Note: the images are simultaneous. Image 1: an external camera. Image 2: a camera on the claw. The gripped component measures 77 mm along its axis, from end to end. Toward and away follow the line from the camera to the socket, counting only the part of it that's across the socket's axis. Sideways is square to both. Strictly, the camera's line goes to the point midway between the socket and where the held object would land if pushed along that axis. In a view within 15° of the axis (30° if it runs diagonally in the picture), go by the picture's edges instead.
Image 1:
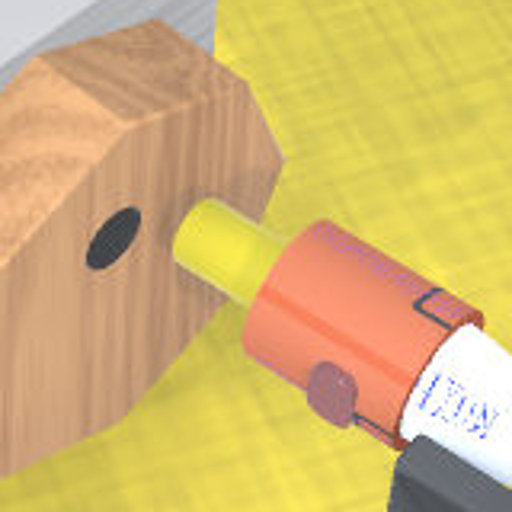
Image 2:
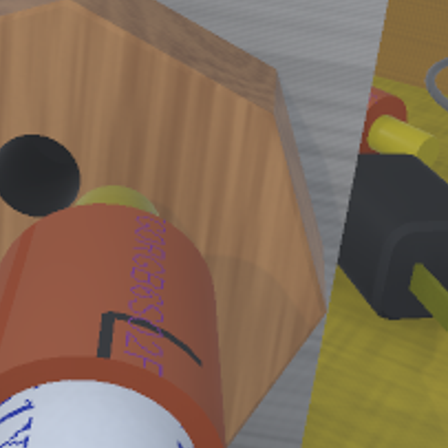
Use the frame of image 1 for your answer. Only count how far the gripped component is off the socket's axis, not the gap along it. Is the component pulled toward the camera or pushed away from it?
pushed
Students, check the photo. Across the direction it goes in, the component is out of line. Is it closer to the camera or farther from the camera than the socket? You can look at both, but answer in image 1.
Farther
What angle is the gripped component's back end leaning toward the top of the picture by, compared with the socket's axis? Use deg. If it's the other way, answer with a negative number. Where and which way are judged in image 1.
6
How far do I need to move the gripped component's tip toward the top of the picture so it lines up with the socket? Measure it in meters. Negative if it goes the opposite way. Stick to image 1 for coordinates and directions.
-0.0086
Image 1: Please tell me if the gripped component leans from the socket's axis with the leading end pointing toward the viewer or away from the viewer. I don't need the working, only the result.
Toward
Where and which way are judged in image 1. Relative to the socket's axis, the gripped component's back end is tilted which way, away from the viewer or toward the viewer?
Away
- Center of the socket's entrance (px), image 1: [113, 238]
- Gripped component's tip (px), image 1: [193, 228]
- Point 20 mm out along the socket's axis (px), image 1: [211, 317]
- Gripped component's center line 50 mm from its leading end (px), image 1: [478, 406]
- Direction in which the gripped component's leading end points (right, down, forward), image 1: [-0.76, -0.46, 0.46]
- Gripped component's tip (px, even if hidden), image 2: [114, 225]
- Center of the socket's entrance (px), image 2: [36, 176]
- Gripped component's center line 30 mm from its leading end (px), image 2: [95, 375]
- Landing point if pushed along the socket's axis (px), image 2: [122, 205]
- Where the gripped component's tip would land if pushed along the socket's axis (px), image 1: [166, 207]
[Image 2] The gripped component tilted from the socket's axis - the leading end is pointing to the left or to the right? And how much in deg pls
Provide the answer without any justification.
Left, 6°
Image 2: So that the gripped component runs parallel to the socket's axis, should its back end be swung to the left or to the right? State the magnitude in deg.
Left, 6°
